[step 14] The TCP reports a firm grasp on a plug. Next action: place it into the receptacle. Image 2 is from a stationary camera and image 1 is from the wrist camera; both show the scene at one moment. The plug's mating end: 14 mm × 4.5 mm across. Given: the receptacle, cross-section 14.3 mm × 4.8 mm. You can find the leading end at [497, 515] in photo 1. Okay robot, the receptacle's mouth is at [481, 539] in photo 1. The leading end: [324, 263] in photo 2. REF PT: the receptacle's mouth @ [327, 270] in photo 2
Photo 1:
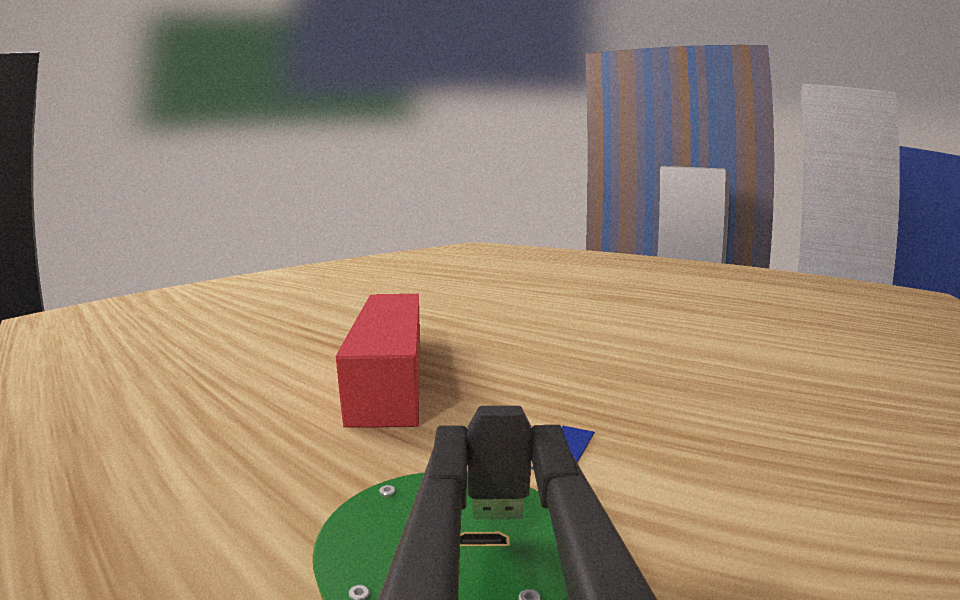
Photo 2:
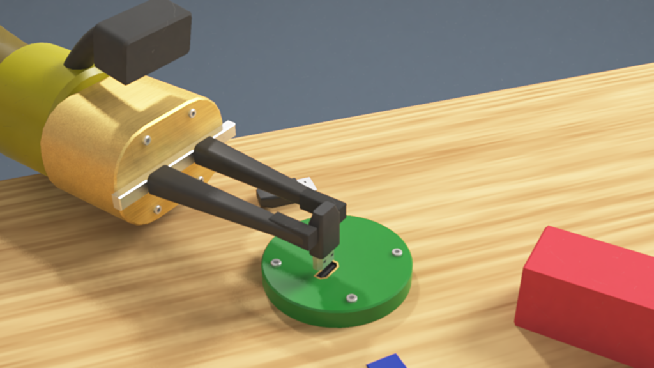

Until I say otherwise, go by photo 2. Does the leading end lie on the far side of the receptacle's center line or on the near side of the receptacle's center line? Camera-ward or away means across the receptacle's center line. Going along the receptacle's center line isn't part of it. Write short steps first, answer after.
Photo 2: leading end at [324, 263], receptacle at [327, 270]
Photo 1: leading end at [497, 515], receptacle at [481, 539]
Let g be the gap along the axis, d the offset away from photo 2's camera, and s the offset to the right in photo 2
s ≈ -1.5 mm
In photo 2 it looks 3.5 mm out along the axis: 0.76 g + 0.65 d = 3.5
In photo 1 it looks 7.1 mm out along the axis: 0.74 g - 0.41 d + 0.54 s = 7.1
Solving: g = 8.3 mm, d = -4.3 mm
=> near side
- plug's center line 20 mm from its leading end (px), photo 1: [499, 457]
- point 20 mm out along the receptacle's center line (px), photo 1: [482, 485]
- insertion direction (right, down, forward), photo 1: [0.00, 0.98, 0.21]
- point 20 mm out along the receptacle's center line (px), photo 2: [327, 239]
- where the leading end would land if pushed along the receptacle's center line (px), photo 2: [324, 275]
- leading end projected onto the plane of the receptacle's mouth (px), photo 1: [496, 536]

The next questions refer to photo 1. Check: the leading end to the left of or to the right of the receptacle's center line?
right

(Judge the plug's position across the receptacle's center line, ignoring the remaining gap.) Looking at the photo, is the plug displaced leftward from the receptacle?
No
